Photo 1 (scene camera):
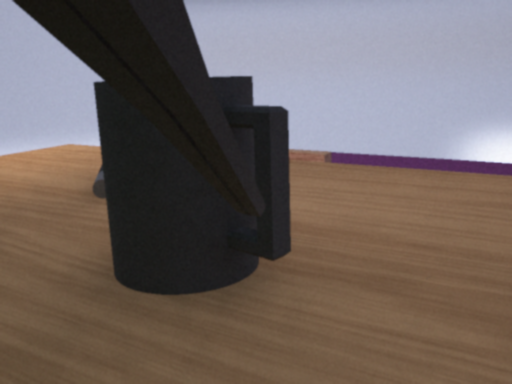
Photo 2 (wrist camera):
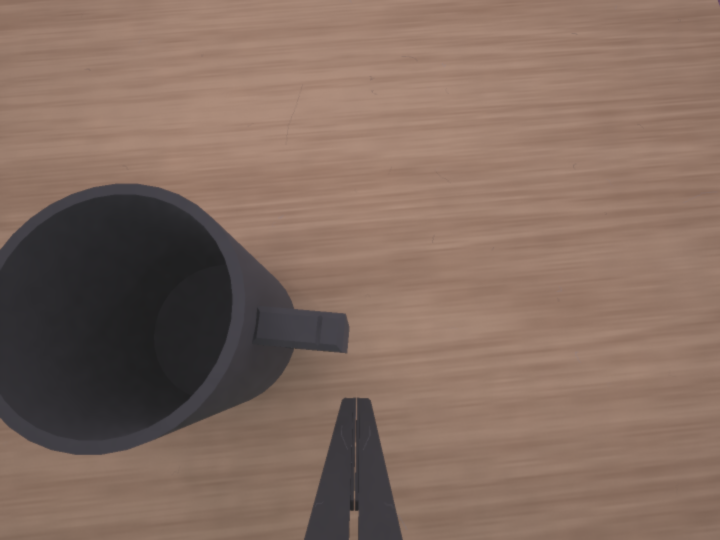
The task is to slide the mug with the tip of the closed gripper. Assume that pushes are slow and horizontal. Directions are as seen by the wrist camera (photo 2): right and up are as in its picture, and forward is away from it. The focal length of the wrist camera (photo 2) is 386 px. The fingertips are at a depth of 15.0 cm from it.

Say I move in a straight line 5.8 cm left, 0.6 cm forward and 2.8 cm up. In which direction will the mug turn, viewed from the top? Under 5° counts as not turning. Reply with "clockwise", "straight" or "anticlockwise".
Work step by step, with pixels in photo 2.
The push goes from [356, 401] to [211, 328].
In photo 2, it goes mostly left.
The center of mass is at [205, 325]. Projected to the push's height, it's at [201, 324].
The push's line passes through the center of mass.
Pushing left, through the center of mass, slides it with almost no turn.
Answer: straight

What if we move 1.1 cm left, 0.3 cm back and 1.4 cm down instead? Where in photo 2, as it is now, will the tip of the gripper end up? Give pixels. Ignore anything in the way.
[326, 442]

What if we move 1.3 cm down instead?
[356, 435]

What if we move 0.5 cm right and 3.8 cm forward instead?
[366, 375]

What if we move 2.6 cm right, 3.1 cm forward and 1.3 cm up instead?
[413, 350]

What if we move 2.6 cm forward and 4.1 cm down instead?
[356, 472]

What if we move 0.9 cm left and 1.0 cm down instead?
[333, 428]
